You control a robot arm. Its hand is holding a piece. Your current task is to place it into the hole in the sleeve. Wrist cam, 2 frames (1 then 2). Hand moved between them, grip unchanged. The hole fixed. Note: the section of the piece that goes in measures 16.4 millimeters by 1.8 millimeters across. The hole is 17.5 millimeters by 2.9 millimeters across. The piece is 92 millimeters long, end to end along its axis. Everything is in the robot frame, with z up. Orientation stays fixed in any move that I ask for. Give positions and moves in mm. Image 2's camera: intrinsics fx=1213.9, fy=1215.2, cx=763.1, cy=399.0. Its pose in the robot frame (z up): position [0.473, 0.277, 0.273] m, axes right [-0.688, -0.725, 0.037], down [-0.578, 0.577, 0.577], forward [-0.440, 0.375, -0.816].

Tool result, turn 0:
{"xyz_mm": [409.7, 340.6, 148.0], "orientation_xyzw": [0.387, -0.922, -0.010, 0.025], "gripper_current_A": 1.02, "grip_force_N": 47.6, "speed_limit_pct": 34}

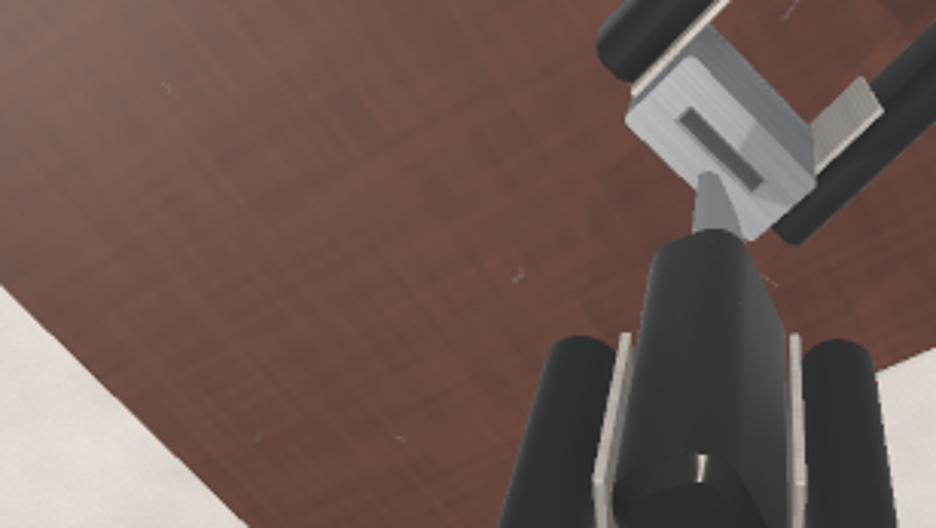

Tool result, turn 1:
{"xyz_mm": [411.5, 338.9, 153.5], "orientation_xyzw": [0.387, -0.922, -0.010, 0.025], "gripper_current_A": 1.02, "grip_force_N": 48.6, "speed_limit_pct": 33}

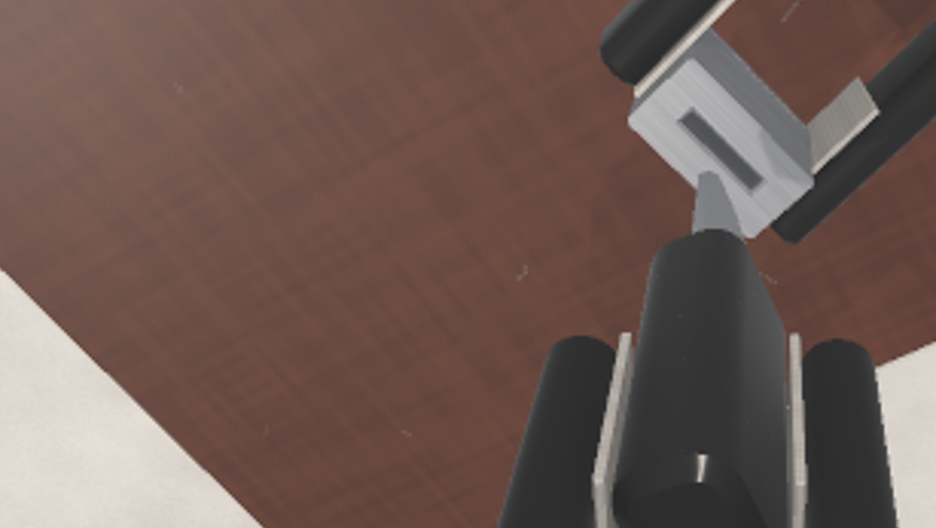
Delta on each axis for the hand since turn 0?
[1.8, -1.7, 5.5]
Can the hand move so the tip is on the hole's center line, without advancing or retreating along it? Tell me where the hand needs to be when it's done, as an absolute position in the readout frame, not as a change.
[414.7, 337.3, 153.3]
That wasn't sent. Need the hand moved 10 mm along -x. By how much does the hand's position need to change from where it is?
[-10.0, 0.0, 0.0]
